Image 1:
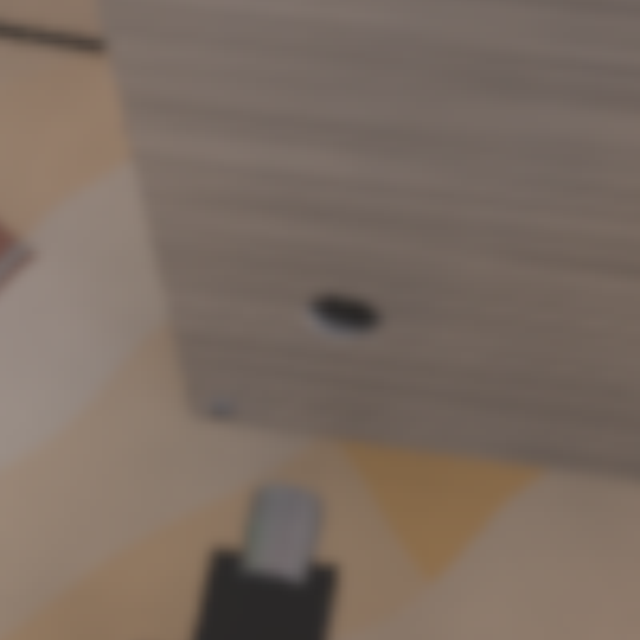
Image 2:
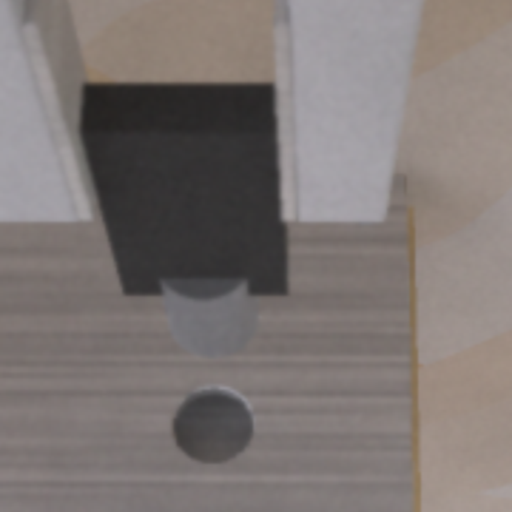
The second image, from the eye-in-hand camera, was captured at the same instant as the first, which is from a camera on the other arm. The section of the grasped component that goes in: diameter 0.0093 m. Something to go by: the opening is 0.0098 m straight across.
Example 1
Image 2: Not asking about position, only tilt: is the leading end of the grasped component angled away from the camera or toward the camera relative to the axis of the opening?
toward

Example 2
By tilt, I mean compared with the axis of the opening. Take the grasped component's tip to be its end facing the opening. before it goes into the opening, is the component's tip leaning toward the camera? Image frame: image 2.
yes

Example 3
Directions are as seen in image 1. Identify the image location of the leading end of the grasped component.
(288, 498)

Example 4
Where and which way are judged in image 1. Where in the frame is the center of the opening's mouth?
(343, 317)

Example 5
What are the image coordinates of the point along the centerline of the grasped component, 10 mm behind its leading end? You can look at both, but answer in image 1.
(273, 573)

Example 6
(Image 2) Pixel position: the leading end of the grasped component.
(214, 319)

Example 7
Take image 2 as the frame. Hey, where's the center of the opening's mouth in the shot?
(213, 424)

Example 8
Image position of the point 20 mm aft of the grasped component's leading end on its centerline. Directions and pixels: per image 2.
(195, 201)

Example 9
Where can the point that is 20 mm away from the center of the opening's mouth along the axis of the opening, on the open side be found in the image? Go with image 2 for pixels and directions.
(198, 349)

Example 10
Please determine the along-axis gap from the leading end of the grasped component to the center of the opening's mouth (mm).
26.7 mm

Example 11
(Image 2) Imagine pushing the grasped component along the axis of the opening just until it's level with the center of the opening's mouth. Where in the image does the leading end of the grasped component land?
(231, 423)

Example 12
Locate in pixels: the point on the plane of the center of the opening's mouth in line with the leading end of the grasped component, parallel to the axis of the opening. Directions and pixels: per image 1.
(327, 315)
